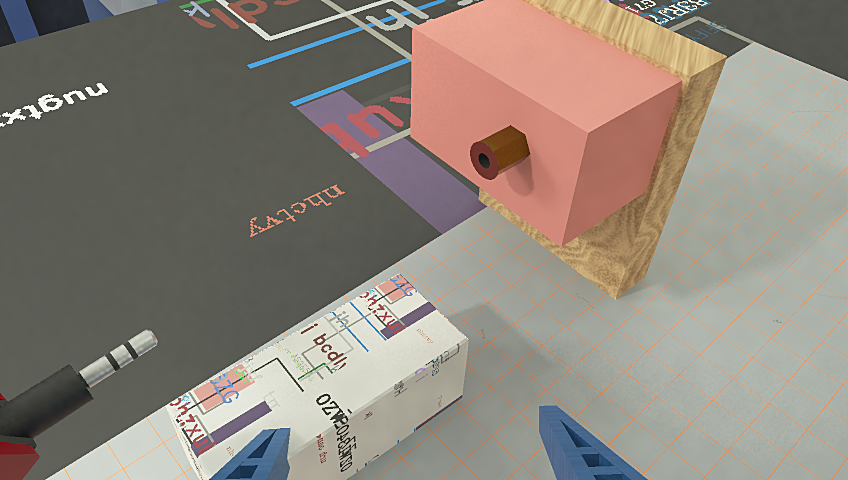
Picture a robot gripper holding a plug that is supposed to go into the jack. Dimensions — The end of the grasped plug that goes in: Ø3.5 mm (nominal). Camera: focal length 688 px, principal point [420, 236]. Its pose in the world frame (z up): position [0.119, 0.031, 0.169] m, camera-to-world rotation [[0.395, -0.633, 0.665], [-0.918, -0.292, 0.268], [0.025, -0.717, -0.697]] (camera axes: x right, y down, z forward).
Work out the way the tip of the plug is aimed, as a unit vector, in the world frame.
[0.91, -0.40, 0.06]
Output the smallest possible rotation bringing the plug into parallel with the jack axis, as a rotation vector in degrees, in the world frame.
[2, 3, -3]
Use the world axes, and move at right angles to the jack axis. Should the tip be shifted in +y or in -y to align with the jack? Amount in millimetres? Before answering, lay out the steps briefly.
Move down in the image ≈ 0.0 mm, along [-0.34, -0.67, -0.66]
Move away from the camera ≈ -0.1 mm, along [0.30, 0.59, -0.75]
y: 0.0 × -0.67 + -0.1 × 0.59 = -0.1 mm
Answer: 0.1 mm -y
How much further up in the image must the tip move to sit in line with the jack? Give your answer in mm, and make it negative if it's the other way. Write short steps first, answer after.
Tip at [153, 335], jack at [484, 160]
Gap along the axis ≈ 84.8 mm
Pushed straight in, it lands at [483, 160]
Its miss has a component of 0.1 px up in the image
Scale that way ≈ 4.11 px/mm
Offset = 0.1 / 4.11 = 0.0 mm
Answer: 0.0
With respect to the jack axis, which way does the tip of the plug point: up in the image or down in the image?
up
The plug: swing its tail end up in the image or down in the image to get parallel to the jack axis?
up
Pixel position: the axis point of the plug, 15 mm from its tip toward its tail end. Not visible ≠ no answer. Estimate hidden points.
[76, 384]
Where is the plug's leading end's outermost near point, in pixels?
[154, 335]
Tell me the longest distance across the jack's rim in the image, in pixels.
17
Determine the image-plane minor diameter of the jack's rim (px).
10
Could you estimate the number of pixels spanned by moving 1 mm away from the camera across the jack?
2.4
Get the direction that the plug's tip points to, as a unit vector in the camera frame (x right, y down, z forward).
[0.73, -0.51, 0.46]
